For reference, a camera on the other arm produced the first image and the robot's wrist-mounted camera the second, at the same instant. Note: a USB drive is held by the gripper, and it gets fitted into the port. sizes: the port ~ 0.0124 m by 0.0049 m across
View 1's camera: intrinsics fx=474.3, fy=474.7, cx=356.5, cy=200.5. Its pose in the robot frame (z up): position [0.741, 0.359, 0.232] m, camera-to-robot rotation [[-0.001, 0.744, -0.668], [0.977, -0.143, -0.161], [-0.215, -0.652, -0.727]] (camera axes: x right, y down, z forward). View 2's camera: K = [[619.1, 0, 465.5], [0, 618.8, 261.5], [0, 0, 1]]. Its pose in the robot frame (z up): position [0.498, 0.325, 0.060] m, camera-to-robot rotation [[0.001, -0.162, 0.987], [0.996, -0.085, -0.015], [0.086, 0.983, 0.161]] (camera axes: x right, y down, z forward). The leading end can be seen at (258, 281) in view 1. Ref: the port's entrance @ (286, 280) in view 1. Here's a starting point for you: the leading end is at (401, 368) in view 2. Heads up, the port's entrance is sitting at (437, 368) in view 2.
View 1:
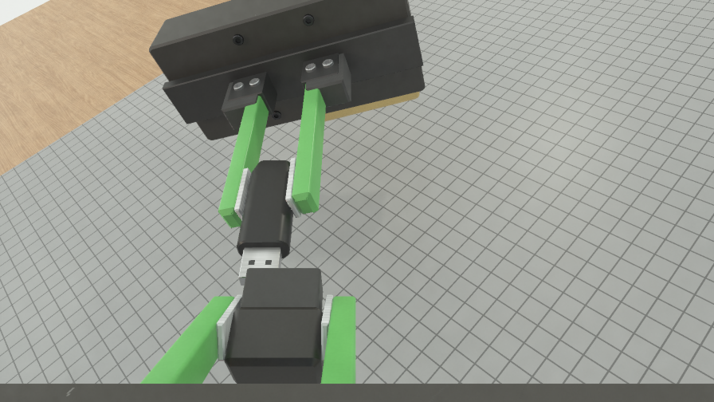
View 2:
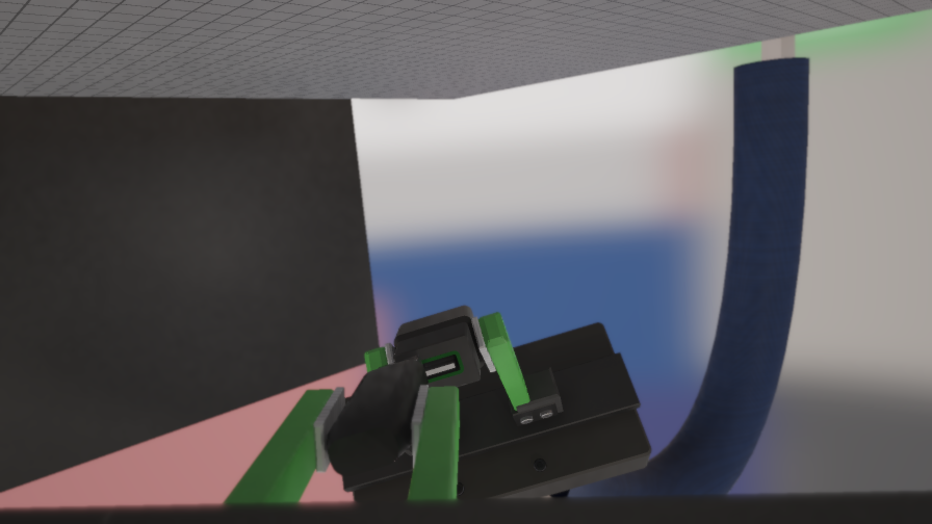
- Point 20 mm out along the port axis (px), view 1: (292, 228)
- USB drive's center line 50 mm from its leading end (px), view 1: (274, 172)
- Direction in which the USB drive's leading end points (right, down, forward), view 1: [0.02, 0.72, -0.69]
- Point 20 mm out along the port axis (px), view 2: (433, 395)
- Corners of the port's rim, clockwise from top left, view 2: (413, 366), (455, 353), (460, 369), (418, 382)
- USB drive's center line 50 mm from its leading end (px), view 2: (366, 446)
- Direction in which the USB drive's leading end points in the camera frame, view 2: [0.03, -0.13, 0.99]
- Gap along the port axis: 1.6 mm
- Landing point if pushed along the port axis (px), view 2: (402, 366)
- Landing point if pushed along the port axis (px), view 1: (258, 286)
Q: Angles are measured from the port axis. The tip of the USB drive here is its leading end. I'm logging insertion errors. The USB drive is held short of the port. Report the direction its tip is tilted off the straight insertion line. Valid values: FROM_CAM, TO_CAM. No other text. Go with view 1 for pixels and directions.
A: TO_CAM
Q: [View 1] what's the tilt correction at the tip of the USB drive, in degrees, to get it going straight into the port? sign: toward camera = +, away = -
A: -3°
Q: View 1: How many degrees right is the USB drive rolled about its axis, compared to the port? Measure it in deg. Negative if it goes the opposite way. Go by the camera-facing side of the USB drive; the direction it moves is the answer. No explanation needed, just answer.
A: 1
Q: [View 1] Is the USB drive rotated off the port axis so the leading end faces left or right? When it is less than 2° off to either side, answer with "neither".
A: neither
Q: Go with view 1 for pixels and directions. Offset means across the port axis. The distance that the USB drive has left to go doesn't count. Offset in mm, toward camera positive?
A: -5.2 mm
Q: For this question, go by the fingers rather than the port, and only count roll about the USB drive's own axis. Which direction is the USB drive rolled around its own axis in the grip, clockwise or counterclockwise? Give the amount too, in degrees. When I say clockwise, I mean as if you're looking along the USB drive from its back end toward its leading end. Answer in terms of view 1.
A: Counterclockwise, 17°
